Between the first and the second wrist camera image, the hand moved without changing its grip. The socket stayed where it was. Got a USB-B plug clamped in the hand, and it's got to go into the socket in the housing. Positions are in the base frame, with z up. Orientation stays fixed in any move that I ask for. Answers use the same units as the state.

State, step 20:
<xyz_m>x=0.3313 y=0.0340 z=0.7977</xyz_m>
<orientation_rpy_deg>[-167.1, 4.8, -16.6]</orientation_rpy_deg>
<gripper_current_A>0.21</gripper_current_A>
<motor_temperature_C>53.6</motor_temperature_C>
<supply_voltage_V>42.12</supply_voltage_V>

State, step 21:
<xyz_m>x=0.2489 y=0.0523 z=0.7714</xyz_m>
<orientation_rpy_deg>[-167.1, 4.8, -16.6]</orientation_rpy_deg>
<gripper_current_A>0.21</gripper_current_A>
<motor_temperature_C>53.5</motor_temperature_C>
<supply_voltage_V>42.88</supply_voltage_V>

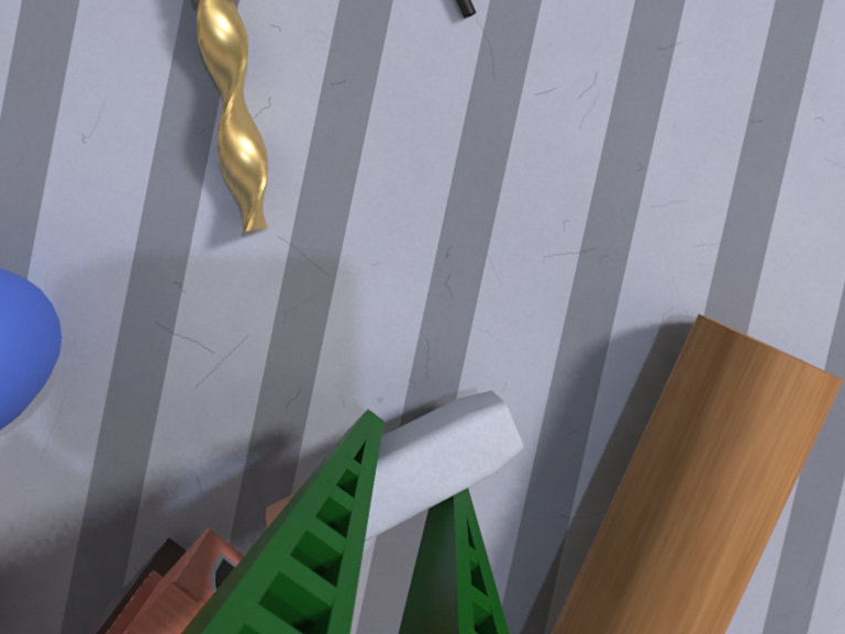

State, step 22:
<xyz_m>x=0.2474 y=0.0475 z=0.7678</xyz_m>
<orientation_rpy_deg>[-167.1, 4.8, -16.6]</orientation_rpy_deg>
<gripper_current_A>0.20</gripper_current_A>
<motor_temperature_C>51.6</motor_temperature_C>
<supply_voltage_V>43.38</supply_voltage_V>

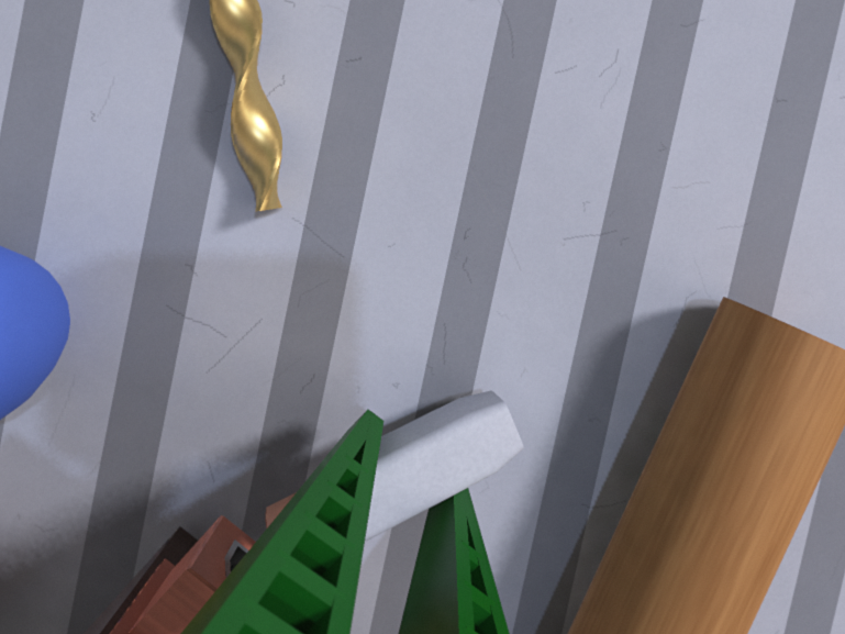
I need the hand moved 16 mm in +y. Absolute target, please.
x=0.2474 y=0.0635 z=0.7678

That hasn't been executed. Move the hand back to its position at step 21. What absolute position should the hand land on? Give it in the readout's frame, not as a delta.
x=0.2489 y=0.0523 z=0.7714

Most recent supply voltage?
43.38 V
